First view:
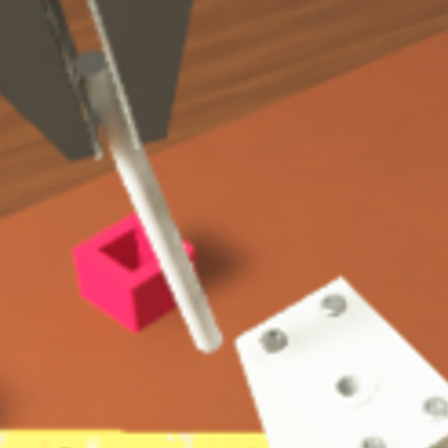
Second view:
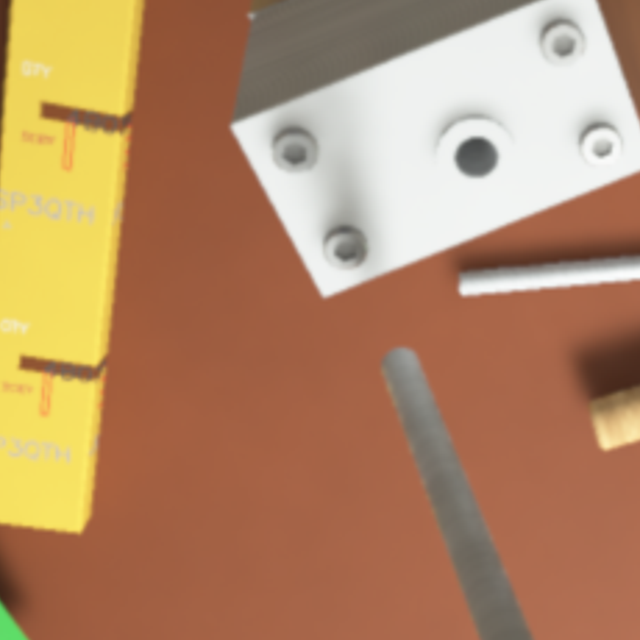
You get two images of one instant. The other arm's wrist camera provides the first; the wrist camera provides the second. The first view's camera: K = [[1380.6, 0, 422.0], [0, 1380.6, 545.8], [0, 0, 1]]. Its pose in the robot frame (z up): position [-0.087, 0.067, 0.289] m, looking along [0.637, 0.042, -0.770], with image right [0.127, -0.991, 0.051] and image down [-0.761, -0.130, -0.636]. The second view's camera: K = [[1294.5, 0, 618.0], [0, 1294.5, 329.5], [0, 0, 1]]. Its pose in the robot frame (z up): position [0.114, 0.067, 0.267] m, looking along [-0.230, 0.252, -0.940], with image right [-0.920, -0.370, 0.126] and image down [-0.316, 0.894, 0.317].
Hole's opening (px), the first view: (349, 385)
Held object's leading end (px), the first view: (209, 340)
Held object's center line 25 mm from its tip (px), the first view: (174, 260)
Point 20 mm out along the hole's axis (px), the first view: (332, 312)
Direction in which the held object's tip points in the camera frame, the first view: [0.09, 0.41, 0.91]
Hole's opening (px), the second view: (476, 157)
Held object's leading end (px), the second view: (399, 364)
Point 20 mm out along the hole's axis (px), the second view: (494, 223)
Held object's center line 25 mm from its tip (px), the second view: (445, 481)
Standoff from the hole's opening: 9.9 mm
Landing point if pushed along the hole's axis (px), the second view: (396, 326)
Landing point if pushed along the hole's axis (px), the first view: (221, 374)

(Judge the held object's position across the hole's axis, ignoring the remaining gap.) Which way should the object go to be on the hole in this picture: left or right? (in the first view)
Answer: right

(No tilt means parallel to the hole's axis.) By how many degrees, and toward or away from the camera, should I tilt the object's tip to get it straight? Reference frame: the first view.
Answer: 8.6 degrees, toward the camera.

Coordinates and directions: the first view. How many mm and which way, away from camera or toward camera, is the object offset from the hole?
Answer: 11.4 mm away from the camera.

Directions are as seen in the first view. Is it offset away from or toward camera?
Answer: Away
